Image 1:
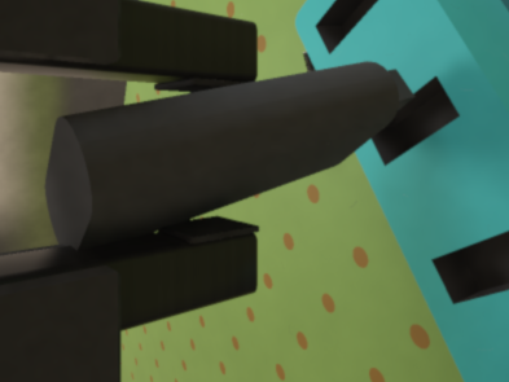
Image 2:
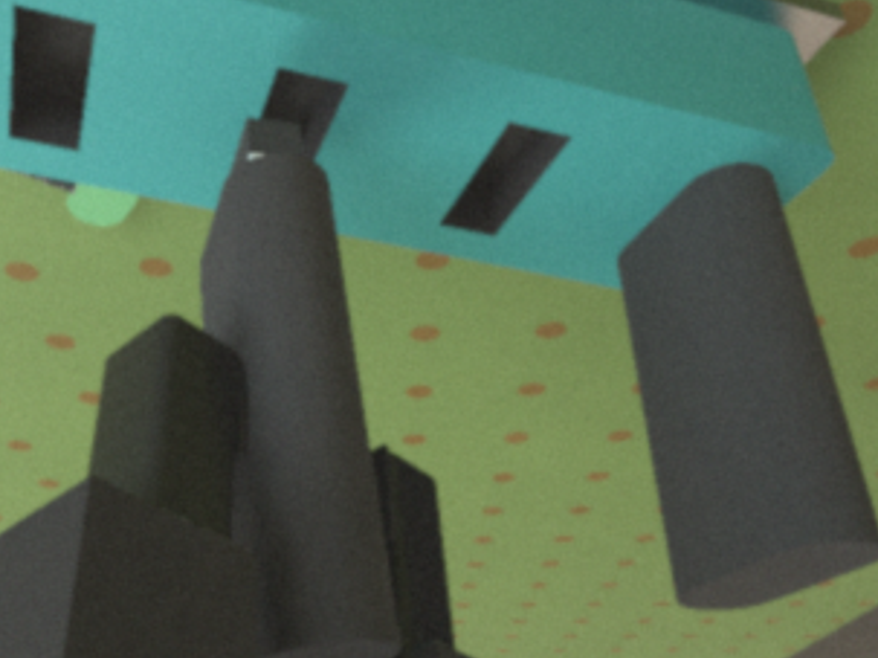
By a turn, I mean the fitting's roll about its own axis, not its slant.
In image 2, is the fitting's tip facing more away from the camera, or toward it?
Away
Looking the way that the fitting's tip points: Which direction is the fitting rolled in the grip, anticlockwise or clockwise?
Anticlockwise
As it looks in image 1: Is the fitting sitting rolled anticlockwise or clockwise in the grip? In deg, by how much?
Anticlockwise, 31 degrees
